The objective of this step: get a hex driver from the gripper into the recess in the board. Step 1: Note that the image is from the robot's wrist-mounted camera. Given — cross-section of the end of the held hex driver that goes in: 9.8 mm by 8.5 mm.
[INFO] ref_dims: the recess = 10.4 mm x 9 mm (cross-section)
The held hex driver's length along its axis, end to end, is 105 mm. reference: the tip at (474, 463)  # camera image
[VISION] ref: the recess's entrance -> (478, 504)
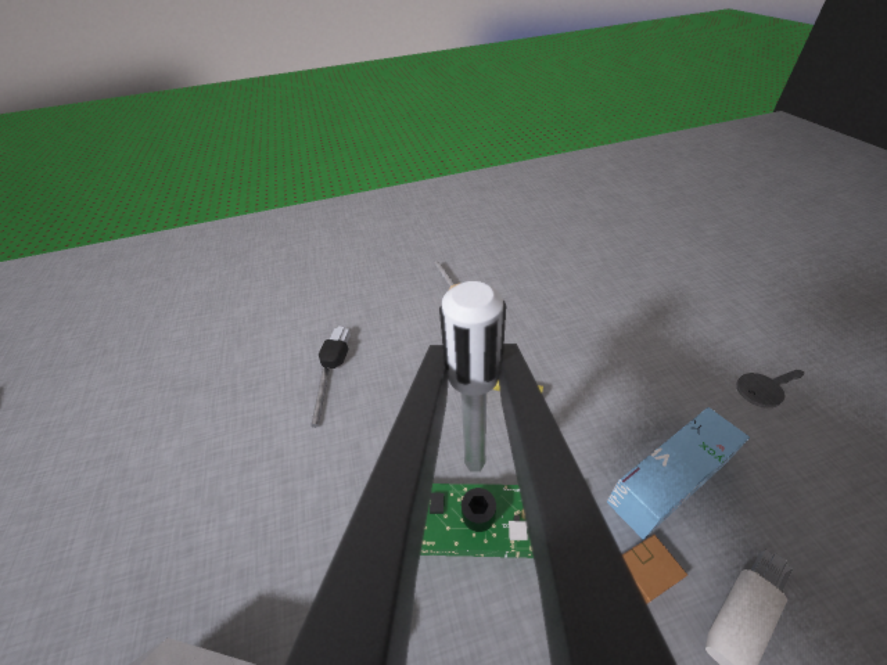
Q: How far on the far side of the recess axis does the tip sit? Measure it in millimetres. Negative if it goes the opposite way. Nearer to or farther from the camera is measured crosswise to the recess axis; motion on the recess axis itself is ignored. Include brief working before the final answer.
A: Tip at (474, 463), recess at (478, 504)
Gap along the axis ≈ 27.6 mm
Pushed straight in, it lands at (475, 488)
Its miss has a component of 16.4 px away from the camera
Scale that way ≈ 1.94 px/mm
Offset = 16.4 / 1.94 = 8.5 mm
=> 8.5
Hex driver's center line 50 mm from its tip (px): (474, 403)
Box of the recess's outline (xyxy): [468, 495, 488, 514]
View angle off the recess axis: 22°
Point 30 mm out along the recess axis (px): (478, 478)
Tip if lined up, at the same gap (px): (478, 481)
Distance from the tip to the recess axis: 8.6 mm
